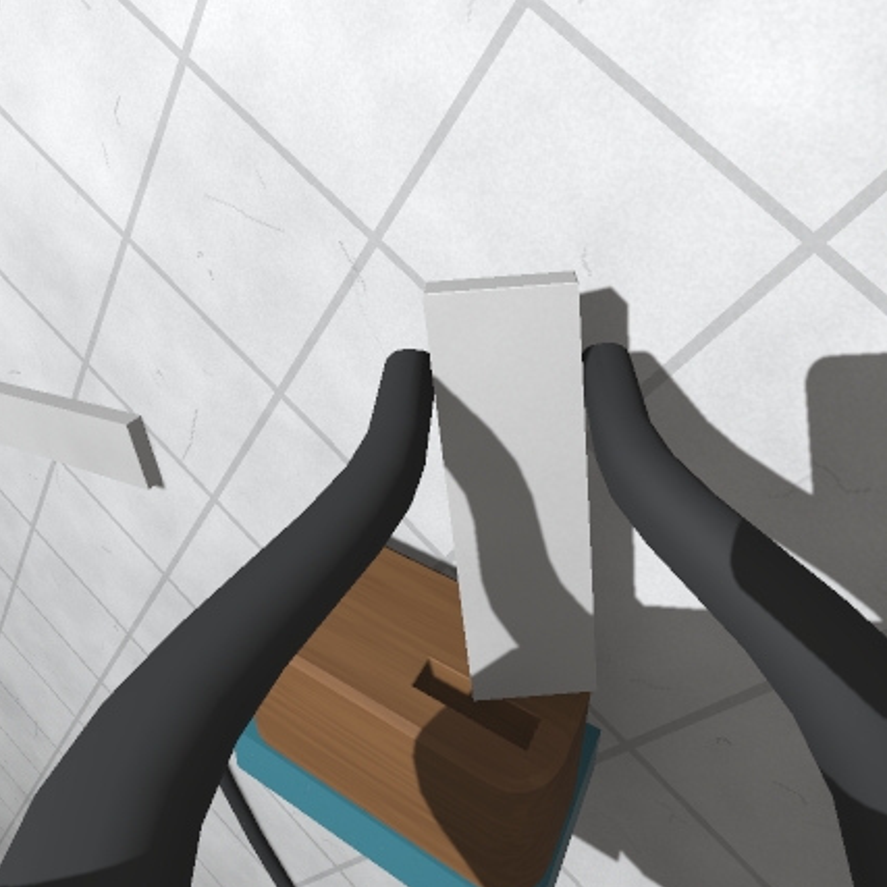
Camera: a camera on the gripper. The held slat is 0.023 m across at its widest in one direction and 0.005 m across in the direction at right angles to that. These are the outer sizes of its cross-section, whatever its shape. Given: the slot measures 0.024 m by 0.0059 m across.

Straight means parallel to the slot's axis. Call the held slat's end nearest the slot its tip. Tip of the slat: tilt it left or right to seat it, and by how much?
Left by 8°
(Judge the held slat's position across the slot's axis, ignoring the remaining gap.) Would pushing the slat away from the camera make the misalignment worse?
Yes
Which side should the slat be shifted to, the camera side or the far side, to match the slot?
The camera side, 3.2 mm.
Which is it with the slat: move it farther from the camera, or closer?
Move it closer to the camera, 3.2 mm.
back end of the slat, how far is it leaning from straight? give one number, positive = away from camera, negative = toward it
+4°
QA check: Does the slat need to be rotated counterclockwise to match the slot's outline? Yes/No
No
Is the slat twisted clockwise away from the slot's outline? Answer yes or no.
No
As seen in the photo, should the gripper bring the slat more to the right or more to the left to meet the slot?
It should bring it more to the left.
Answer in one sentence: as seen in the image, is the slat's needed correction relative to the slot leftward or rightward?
Its needed correction is leftward.
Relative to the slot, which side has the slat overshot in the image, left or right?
Right
